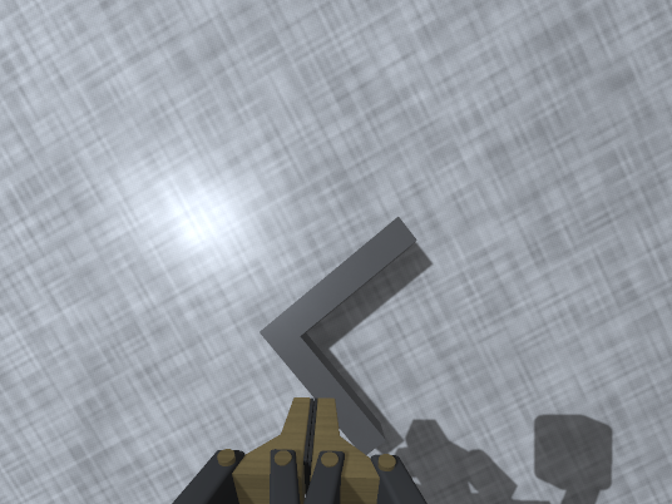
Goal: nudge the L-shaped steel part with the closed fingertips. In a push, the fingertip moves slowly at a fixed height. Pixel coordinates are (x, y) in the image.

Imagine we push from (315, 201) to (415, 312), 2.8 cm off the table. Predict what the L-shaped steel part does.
It slides, and turns clockwise by about 50° (seen from above).
